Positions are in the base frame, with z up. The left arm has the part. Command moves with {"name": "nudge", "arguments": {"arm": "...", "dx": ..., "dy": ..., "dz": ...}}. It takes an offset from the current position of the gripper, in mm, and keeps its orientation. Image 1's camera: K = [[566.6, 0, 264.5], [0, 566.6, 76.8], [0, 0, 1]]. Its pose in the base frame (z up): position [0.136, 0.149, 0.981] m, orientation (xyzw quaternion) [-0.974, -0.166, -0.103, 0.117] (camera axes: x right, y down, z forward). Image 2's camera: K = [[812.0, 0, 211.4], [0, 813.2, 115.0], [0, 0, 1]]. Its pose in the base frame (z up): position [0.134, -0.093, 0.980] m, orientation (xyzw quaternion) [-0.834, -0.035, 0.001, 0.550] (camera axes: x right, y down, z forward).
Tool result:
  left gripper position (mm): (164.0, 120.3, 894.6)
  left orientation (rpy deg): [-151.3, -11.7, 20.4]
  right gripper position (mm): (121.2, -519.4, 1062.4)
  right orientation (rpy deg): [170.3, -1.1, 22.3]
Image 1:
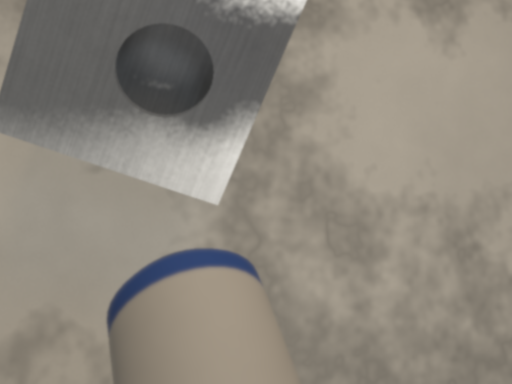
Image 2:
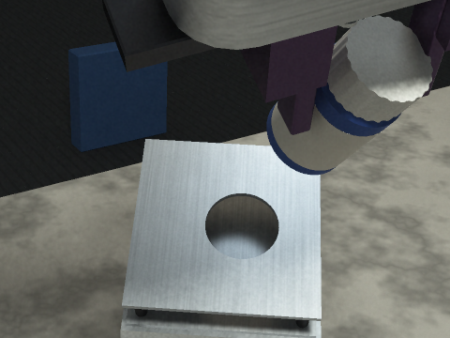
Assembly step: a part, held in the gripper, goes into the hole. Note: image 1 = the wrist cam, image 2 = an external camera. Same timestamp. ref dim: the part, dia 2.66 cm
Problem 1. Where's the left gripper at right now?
(164.0, 120.3, 894.6)
